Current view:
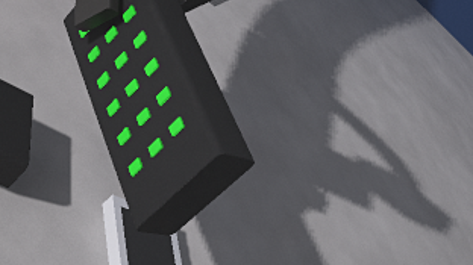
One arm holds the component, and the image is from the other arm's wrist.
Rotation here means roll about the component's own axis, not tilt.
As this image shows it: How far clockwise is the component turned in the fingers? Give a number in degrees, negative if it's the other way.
-7.5

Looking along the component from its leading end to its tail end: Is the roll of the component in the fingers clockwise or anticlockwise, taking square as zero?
anticlockwise

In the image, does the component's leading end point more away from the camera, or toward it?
toward

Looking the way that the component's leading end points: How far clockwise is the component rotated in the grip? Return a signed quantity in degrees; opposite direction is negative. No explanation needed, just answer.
7.5
